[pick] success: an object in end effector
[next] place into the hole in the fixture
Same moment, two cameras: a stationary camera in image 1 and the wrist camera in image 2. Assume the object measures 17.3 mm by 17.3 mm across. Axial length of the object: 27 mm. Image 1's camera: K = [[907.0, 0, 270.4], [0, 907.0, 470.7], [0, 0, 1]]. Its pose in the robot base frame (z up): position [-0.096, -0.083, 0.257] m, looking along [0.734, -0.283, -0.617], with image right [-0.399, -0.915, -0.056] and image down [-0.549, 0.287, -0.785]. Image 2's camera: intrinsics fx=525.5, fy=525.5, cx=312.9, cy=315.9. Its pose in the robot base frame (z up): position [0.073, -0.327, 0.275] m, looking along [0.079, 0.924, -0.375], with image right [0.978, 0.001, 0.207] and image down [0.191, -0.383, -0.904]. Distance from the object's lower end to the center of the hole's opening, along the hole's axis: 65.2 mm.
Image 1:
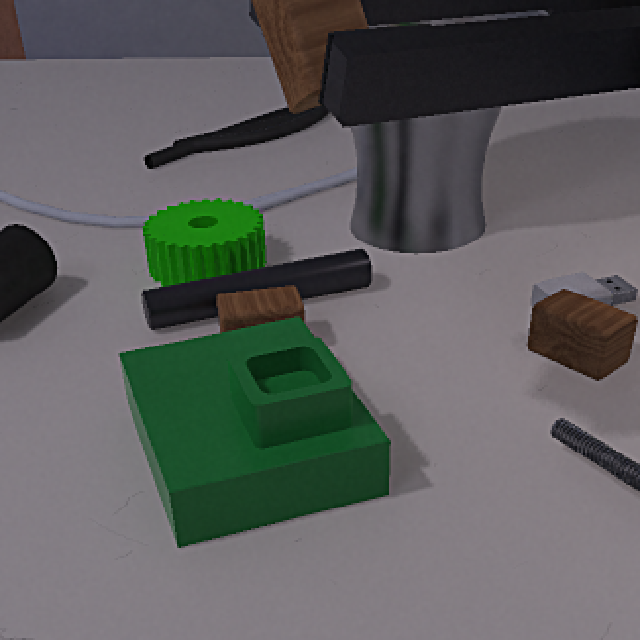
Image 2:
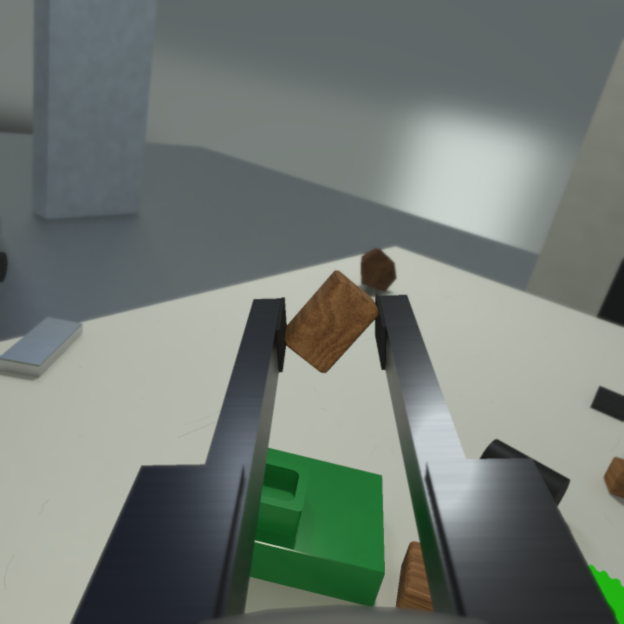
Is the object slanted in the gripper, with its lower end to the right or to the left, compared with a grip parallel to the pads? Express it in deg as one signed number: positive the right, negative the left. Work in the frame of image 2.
-42
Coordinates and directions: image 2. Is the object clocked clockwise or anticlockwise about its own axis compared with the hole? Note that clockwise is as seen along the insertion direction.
anticlockwise
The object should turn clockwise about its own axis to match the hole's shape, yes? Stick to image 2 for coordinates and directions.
yes
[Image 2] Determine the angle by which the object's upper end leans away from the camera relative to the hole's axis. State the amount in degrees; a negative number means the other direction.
10
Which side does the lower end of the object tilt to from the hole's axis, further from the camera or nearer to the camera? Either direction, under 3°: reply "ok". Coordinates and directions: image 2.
nearer
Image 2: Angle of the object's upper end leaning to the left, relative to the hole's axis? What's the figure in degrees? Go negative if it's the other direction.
-28
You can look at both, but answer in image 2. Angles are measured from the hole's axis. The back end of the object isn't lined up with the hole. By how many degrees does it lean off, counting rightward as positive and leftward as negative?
+28°
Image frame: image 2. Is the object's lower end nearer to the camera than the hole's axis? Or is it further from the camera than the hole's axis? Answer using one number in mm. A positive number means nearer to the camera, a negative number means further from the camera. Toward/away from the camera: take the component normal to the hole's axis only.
14
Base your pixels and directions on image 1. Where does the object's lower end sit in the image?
(335, 94)
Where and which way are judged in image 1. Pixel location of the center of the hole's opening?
(288, 369)
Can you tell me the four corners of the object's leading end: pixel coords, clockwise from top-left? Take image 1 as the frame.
(292, 115), (315, 95), (381, 73), (353, 94)
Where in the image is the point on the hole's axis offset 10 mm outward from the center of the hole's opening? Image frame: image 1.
(286, 334)
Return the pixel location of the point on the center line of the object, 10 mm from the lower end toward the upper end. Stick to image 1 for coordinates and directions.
(320, 47)
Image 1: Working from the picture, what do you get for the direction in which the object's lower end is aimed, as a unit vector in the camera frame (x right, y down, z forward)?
[0.34, 0.91, 0.22]
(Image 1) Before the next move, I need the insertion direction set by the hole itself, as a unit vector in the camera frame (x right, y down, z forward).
[0.06, 0.79, 0.62]
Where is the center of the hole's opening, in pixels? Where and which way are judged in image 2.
(274, 481)
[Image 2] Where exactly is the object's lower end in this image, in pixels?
(303, 351)
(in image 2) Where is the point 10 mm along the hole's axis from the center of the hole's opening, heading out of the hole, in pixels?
(278, 460)
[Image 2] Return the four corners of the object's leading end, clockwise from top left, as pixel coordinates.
(285, 329), (320, 357), (323, 374), (284, 344)
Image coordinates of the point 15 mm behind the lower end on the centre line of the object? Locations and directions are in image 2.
(333, 317)
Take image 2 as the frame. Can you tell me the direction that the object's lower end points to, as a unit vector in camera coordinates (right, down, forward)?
[-0.65, 0.74, 0.19]
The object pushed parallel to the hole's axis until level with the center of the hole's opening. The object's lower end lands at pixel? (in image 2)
(268, 505)
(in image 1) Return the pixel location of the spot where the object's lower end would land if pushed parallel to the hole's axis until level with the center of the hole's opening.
(338, 357)
